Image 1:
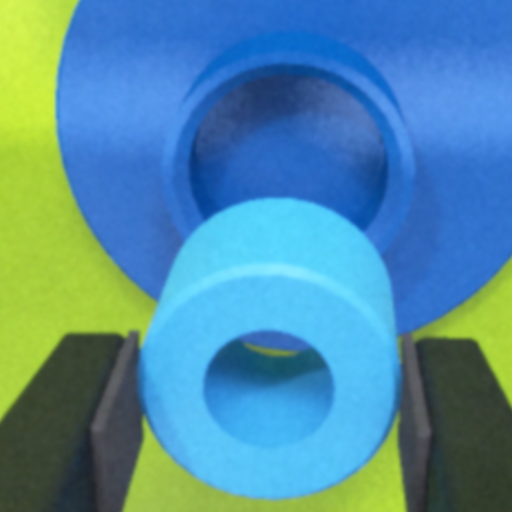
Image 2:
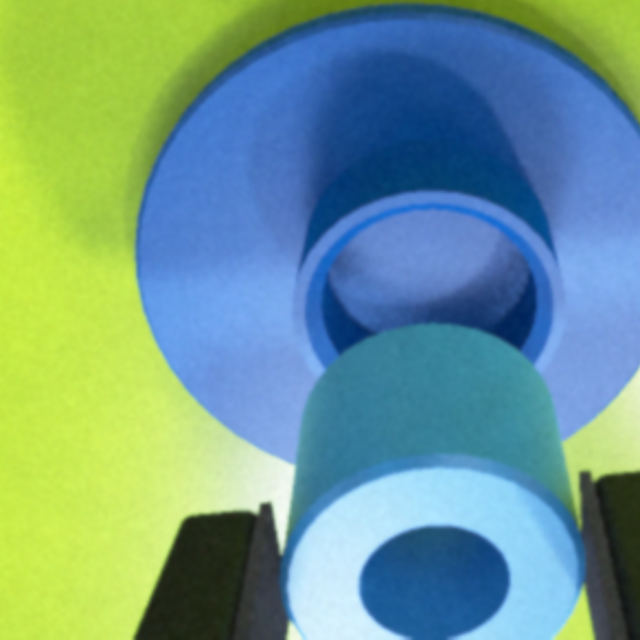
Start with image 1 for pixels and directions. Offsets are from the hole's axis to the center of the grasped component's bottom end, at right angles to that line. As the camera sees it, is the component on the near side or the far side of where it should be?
the far side
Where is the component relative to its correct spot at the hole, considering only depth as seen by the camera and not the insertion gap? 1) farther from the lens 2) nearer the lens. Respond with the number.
1
